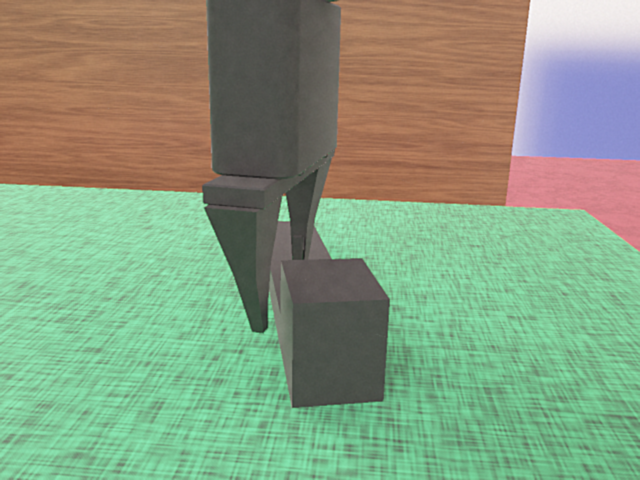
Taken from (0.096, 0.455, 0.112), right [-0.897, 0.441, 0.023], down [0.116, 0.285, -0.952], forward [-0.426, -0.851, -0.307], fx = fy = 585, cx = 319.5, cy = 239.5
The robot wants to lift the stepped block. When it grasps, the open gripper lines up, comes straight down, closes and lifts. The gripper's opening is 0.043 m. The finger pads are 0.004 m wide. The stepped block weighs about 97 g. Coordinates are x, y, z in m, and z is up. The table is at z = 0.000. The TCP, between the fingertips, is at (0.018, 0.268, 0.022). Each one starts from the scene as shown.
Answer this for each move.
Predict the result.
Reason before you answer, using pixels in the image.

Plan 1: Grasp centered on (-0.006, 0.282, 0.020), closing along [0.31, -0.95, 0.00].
Open fingertips: (315, 293) and (401, 330)
Their height above the table: 0.020 m
Way in: clear.
The fingers overlap it by 0.018 m from their tips.
They meet a corner or a slope.
That's too steep for friction to hold.
Answer: It slips out as the fingers close.

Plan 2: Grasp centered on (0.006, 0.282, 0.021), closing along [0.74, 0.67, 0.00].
Open fingertips: (304, 338) and (347, 292)
Their height above the table: 0.021 m
Way in: a finger hits the stepped block at (308, 297).
Answer: A finger hits the stepped block on the way in.
